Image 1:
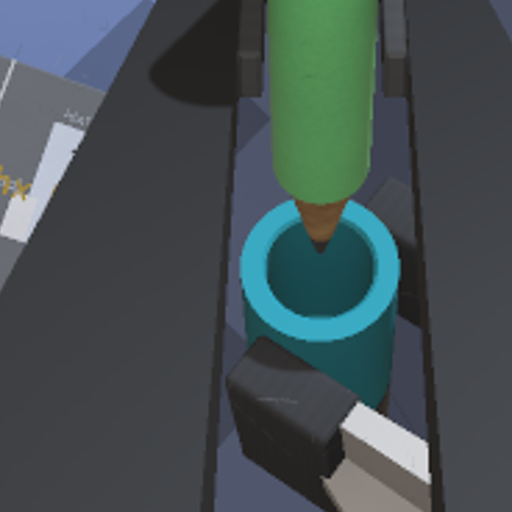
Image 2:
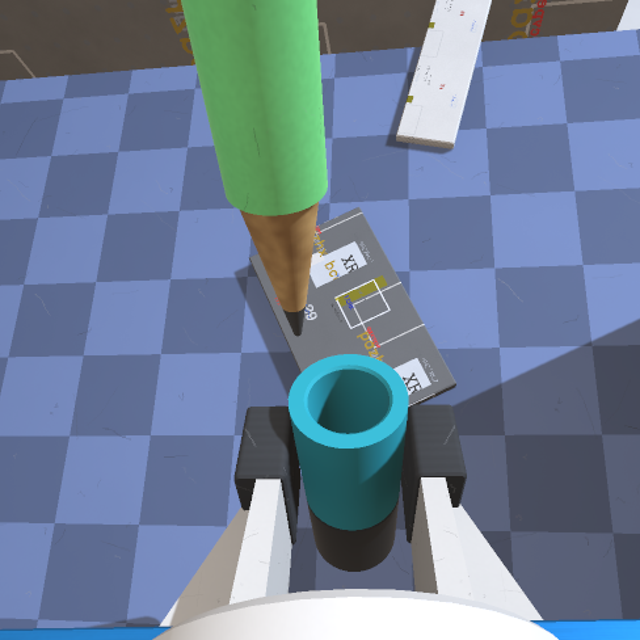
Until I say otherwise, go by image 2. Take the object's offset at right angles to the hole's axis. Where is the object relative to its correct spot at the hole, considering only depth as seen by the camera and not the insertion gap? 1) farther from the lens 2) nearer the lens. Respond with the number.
2

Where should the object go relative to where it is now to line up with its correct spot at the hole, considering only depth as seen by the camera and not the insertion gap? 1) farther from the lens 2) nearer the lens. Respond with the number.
1

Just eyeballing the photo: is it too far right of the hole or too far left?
It's too far left.
